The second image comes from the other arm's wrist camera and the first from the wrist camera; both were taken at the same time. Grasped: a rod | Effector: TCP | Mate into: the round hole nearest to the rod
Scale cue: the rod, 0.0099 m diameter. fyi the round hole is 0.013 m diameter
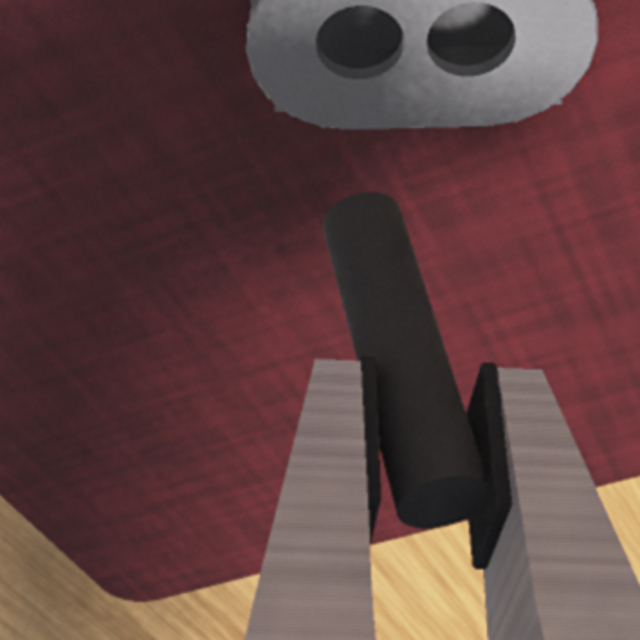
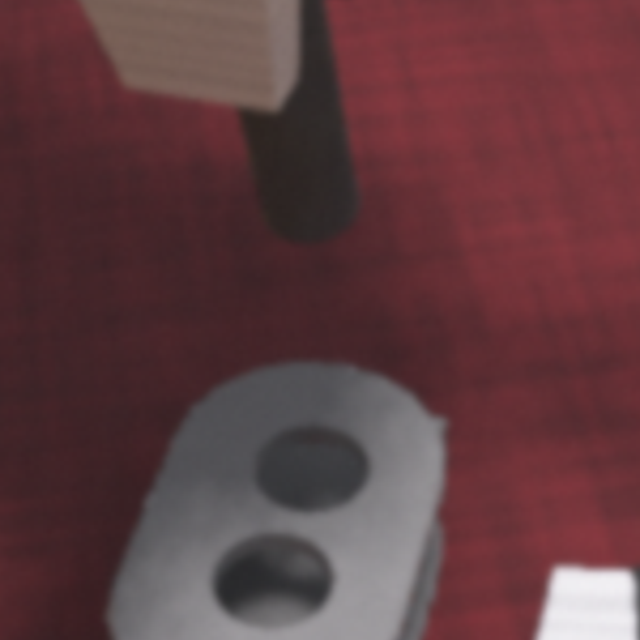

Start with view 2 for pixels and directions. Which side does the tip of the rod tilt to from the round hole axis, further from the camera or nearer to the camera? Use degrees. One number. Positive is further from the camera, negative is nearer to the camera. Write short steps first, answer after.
Tip at (310, 204)
10 mm back along its center line: (296, 137)
If it were straight, that would be at (308, 126)
The difference has a component of 10.1 px nearer to the camera
At about 6.78 px/mm, that's 10.1 / 6.78 = 1.5 mm
Its tail end leans asin(1.5 / 10) = 9° that way, so its tip points further from the camera
Final answer: 9

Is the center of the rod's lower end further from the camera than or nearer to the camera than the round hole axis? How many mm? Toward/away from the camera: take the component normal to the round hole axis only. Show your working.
View 2: tip at (310, 204), round hole at (311, 468)
View 1: tip at (362, 220), round hole at (360, 43)
Let g be the gap along the axis, d the offset away from view 2's camera, and s the offset to the right in view 2
s ≈ 0.7 mm
In view 2 it looks 26.0 mm out along the axis: 0.66 g + 0.75 d = 26.0
In view 1 it looks -0.9 mm across the axis (right is positive): -0.97 d - 0.23 s = -0.9
Solving: g = 38.5 mm, d = 0.8 mm
Final answer: Further, 0.8 mm

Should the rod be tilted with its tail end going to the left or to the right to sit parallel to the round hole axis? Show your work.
Tip at (310, 204)
10 mm back along its center line: (296, 137)
If it were straight, that would be at (308, 126)
The difference has a component of 11.7 px to the left
At about 10.58 px/mm, that's 11.7 / 10.58 = 1.1 mm
Its tail end leans asin(1.1 / 10) = 6° that way, so its tip points to the right
Final answer: Right
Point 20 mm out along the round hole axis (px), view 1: (364, 129)
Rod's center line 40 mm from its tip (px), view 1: (442, 498)
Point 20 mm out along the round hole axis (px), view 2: (307, 342)
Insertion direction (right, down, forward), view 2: [-0.05, 0.69, 0.72]
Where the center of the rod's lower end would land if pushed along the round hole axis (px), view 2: (318, 462)
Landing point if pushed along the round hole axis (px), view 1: (353, 40)
